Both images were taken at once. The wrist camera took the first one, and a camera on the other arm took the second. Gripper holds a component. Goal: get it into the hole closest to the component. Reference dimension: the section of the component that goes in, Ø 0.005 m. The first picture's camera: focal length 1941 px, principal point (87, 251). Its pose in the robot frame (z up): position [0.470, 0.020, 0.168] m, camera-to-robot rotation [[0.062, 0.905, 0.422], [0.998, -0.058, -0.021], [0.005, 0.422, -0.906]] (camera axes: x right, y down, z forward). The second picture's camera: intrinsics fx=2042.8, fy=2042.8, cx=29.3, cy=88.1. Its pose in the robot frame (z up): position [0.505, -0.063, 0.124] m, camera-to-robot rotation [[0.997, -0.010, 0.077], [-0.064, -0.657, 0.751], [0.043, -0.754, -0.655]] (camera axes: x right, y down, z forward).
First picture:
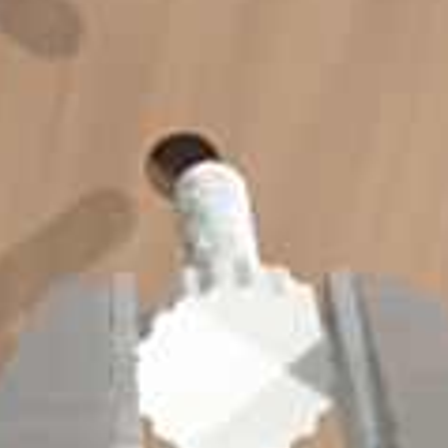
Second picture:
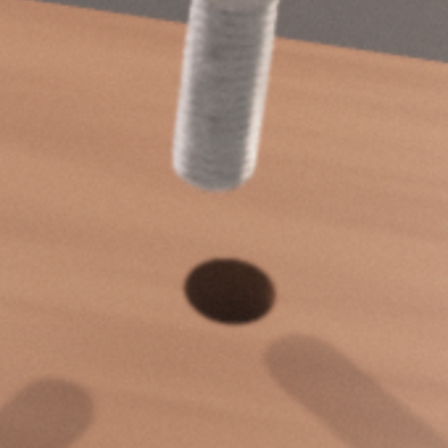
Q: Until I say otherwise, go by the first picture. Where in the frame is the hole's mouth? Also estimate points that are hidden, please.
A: (183, 167)
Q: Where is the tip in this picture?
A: (210, 192)
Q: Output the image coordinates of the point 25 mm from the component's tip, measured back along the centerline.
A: (232, 353)
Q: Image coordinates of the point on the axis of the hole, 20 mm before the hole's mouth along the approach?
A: (198, 280)
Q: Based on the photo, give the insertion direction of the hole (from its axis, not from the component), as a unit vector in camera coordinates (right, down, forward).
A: [-0.01, -0.42, 0.91]
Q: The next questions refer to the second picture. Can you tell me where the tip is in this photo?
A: (212, 165)
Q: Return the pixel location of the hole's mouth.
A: (229, 291)
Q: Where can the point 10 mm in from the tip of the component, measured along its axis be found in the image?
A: (229, 39)
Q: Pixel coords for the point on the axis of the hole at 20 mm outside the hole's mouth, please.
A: (267, 47)
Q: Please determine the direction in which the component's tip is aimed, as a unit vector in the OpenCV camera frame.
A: [-0.04, 0.75, 0.66]
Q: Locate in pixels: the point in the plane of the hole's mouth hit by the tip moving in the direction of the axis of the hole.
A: (197, 273)
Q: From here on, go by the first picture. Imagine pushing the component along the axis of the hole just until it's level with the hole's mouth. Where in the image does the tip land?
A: (202, 144)
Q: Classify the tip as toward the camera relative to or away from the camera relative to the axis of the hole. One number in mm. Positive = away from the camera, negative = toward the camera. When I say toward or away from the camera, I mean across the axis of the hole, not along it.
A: -1.7
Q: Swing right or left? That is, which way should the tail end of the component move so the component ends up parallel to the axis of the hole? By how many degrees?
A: 0°
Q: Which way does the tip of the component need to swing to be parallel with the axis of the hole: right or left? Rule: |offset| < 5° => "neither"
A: neither
